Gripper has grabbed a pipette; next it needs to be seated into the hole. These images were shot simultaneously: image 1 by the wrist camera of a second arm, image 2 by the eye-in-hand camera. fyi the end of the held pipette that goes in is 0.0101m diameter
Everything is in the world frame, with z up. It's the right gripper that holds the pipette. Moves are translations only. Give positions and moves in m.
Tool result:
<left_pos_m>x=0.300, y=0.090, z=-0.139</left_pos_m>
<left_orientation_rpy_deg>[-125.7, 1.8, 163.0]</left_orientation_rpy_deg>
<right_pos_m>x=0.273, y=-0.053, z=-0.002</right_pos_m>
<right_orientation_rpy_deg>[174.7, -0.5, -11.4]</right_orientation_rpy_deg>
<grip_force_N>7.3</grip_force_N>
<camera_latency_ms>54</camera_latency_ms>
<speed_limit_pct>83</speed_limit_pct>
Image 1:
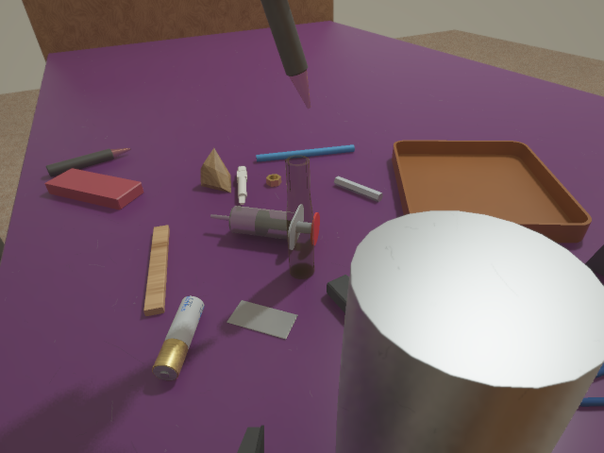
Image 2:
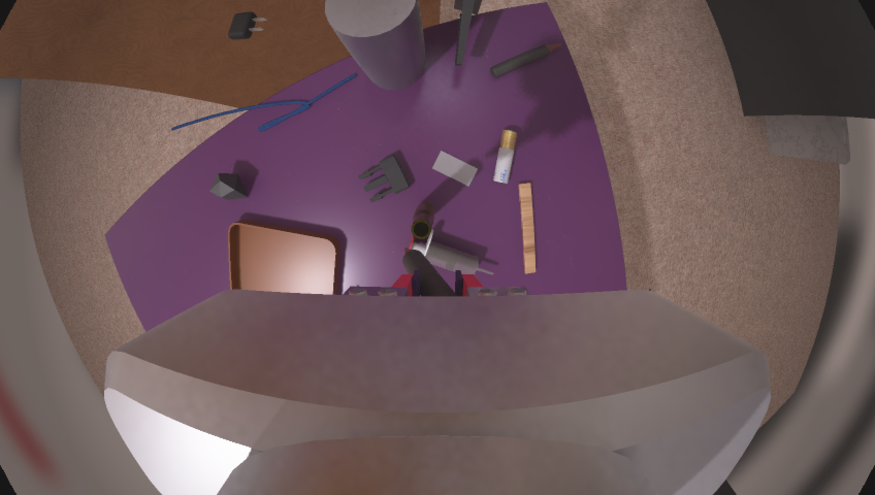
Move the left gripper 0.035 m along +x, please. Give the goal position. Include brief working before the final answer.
Now at x=0.300, y=0.090, z=-0.139
Move by x=0.035, y=0.000, z=0.000
x: 0.300 + 0.035 = 0.335
y: 0.090 + 0.000 = 0.090
z: -0.139 + 0.000 = -0.139
So: x=0.335, y=0.090, z=-0.139
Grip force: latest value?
7.3 N
